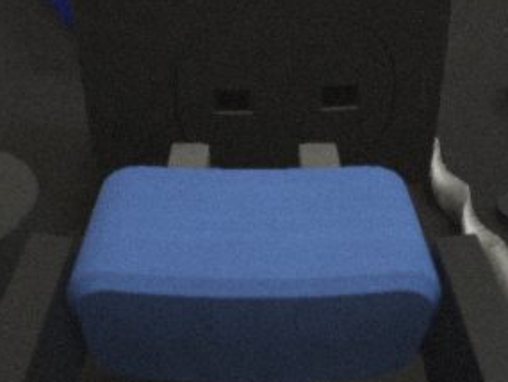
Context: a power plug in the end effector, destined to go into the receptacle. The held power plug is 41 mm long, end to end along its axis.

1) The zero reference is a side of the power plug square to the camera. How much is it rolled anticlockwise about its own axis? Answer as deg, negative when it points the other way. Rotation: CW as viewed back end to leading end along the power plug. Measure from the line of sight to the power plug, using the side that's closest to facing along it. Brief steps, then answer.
Across its leading end, its midline runs from (173, 150) to (334, 150)
Square to the camera, that would run from (173, 150) to (334, 150)
So it's rolled about 0°
Final answer: 0
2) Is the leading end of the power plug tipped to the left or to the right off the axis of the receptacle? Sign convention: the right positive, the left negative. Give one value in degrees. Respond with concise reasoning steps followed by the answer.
Leading end at (254, 151)
30 mm back along its center line: (254, 281)
If it were straight, that would be at (261, 277)
The difference has a component of 7.6 px to the left
At about 7.55 px/mm, that's 7.6 / 7.55 = 1.0 mm
Its back end leans asin(1.0 / 30) = 2° that way, so its leading end points to the right
Final answer: 2
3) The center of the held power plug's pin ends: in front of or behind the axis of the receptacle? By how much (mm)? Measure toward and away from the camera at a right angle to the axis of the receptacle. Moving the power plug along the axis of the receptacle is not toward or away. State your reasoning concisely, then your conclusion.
Leading end at (254, 151), receptacle at (286, 100)
Gap along the axis ≈ 18.4 mm
Pushed straight in, it lands at (251, 100)
Its miss has a component of 4.2 px toward the viewer
Scale that way ≈ 4.14 px/mm
Offset = 4.2 / 4.14 = 1.0 mm
Final answer: 1.0 mm in front
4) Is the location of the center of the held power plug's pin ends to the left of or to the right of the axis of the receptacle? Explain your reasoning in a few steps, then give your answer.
Leading end at (254, 151), receptacle at (286, 100)
Gap along the axis ≈ 18.4 mm
Pushed straight in, it lands at (251, 100)
Its miss has a component of 34.9 px to the left
Scale that way ≈ 4.89 px/mm
Offset = 34.9 / 4.89 = 7.1 mm
Final answer: left
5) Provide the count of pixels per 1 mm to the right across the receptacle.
4.9
